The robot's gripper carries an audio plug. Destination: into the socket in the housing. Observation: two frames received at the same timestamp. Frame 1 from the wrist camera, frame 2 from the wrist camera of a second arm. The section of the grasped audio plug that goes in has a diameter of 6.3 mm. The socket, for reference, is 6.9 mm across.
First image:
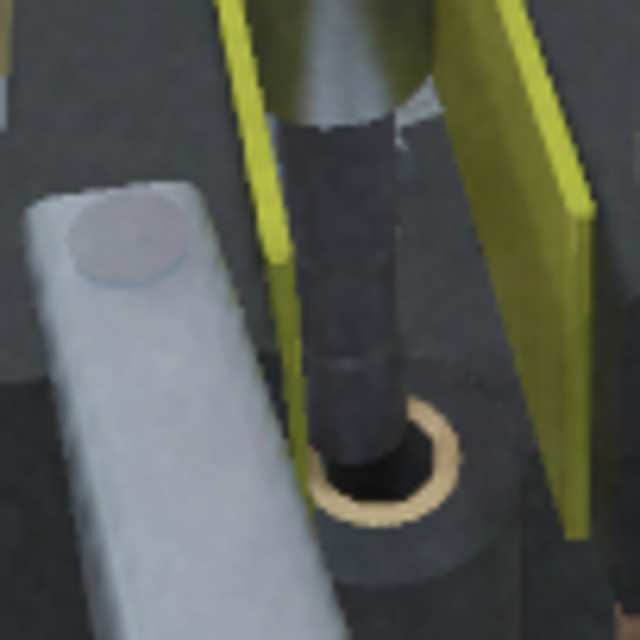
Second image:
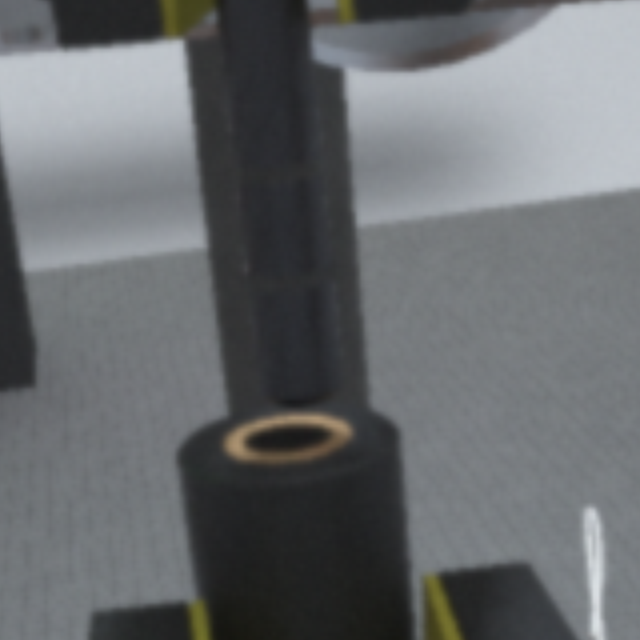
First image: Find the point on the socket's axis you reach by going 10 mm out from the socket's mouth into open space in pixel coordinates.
(373, 345)

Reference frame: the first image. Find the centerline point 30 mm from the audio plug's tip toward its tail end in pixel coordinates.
(331, 52)

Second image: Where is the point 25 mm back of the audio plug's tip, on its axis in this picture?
(266, 48)

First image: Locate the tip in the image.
(353, 429)

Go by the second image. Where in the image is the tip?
(302, 397)

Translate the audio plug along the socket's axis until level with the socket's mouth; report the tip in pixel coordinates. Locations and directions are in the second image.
(306, 437)

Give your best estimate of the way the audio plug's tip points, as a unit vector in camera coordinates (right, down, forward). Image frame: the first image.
[0.06, 0.80, 0.60]

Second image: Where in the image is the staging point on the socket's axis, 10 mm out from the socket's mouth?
(273, 309)

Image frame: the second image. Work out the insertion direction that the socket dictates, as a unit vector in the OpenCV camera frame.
[0.10, 0.91, 0.41]

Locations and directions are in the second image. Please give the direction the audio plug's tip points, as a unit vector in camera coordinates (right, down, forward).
[0.10, 0.91, 0.41]

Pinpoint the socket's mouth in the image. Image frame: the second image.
(287, 438)

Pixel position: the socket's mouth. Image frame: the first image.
(379, 458)

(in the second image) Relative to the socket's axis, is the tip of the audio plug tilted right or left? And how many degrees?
0 degrees

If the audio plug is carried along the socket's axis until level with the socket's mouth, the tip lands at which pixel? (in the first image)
(355, 463)
